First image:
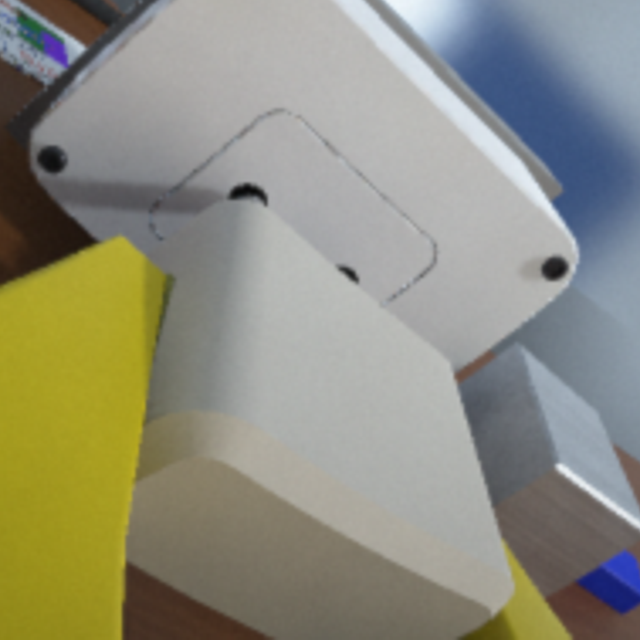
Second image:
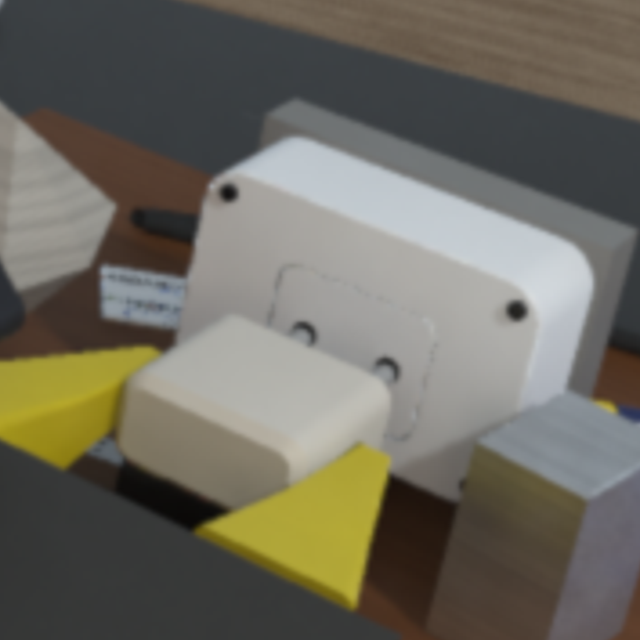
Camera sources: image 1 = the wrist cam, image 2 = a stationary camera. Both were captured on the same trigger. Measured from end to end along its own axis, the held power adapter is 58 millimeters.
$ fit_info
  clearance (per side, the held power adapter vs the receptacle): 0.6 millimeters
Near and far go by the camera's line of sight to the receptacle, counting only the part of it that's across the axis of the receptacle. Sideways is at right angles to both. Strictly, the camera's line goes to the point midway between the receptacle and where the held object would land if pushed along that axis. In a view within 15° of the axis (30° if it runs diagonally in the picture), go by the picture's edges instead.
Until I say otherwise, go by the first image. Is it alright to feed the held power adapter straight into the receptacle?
Yes. It's lined up and straight, so slide it straight in.
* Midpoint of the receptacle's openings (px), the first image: (294, 242)
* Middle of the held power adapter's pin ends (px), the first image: (297, 249)
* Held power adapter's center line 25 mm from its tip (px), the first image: (297, 356)
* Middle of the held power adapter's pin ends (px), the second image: (344, 355)
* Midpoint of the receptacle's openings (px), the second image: (345, 352)
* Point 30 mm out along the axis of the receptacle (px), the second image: (276, 401)
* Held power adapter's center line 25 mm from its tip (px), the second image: (286, 396)
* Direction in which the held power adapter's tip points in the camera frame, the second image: [0.60, -0.25, 0.76]
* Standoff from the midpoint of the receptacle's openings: 1.6 mm
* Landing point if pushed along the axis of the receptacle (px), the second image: (347, 352)
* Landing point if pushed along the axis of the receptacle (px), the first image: (297, 244)
